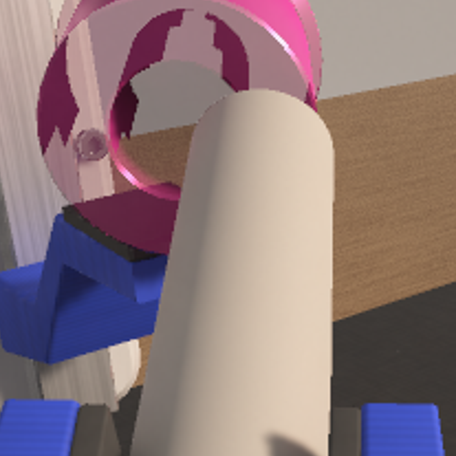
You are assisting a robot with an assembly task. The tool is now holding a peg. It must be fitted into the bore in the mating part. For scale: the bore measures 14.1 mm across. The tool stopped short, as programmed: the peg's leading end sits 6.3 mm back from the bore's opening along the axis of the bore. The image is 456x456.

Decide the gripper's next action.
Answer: Tilt the peg's back end 3 degrees to the right and 10 degrees nearer to the camera, pivoting on its tip. Move the peg 8.4 mm to the left and 1.9 mm further from the camera. Then slide it straight in.
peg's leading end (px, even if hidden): (263, 143)
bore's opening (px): (179, 132)
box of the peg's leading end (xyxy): [213, 99, 312, 185]
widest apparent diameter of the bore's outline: 141 px
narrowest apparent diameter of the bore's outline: 130 px
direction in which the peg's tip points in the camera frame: [-0.01, -0.63, 0.77]
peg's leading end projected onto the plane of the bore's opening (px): (263, 121)
